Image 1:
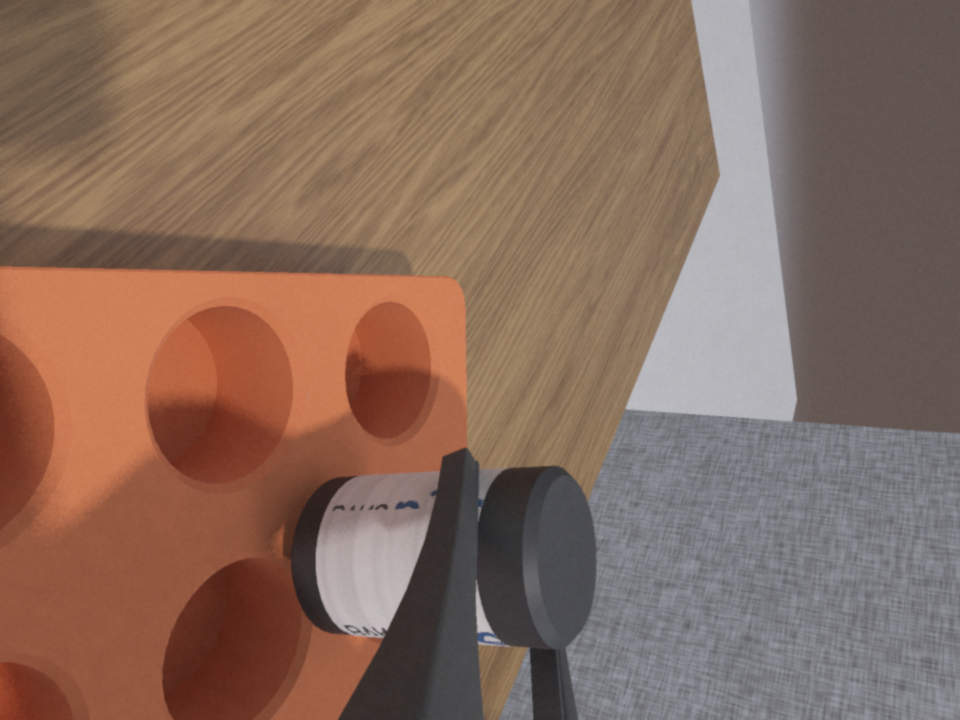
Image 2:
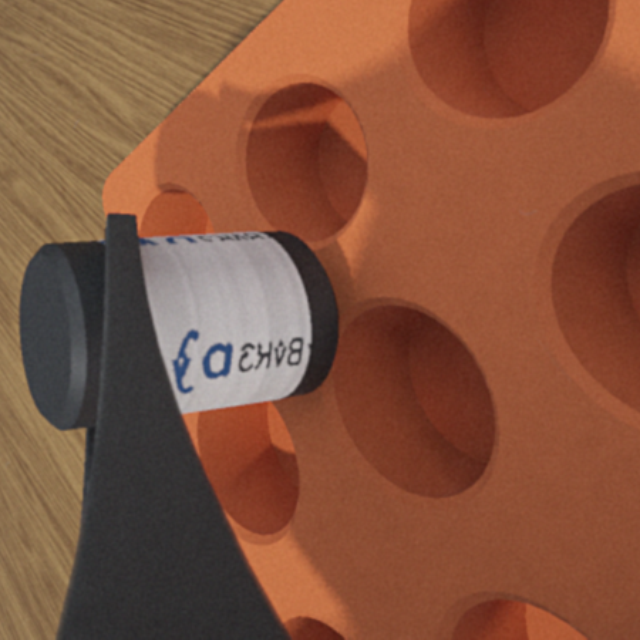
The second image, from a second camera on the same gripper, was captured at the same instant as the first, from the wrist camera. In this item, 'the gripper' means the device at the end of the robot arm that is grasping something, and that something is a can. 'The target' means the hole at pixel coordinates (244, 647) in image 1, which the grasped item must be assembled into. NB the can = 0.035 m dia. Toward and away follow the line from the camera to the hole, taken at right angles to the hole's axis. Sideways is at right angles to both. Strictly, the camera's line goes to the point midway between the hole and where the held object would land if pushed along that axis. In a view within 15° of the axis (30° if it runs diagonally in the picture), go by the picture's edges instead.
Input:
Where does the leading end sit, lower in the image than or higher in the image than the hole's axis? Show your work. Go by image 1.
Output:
Leading end at (337, 553), hole at (244, 647)
Gap along the axis ≈ 4.6 mm
Pushed straight in, it lands at (322, 549)
Its miss has a component of 114.7 px up in the image
Scale that way ≈ 4.81 px/mm
Offset = 114.7 / 4.81 = 23.8 mm
Answer: higher
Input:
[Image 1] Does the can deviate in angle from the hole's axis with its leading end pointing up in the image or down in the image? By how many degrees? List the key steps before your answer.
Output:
Leading end at (337, 553)
50 mm back along its center line: (534, 554)
If it were straight, that would be at (527, 596)
The difference has a component of 42.8 px up in the image
At about 5.18 px/mm, that's 42.8 / 5.18 = 8.3 mm
Its tail end leans asin(8.3 / 50) = 10° that way, so its leading end points down in the image
Answer: down, 10°
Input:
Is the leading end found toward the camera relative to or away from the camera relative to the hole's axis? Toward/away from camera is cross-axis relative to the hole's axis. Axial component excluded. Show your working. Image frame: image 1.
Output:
Image 1: leading end at (337, 553), hole at (244, 647)
Image 2: leading end at (291, 310), hole at (400, 400)
Let g be the gap along the axis, d the offset away from image 1's camera, and s the offset downward in image 1
s ≈ -23.8 mm
In image 1 it looks 11.2 mm out along the axis: 0.71 g + 0.7 d + 0.07 s = 11.2
In image 2 it looks 14.3 mm out along the axis: 0.64 g - 0.36 d - 0.68 s = 14.3
Solving: g = 4.7 mm, d = 13.6 mm
Answer: away
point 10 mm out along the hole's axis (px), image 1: (278, 659)
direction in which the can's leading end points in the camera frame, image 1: [-0.88, 0.11, 0.46]
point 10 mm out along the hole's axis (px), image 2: (366, 409)
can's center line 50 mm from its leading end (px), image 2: (79, 331)
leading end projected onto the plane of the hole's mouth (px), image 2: (306, 308)
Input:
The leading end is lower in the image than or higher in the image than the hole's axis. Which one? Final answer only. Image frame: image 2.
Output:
higher
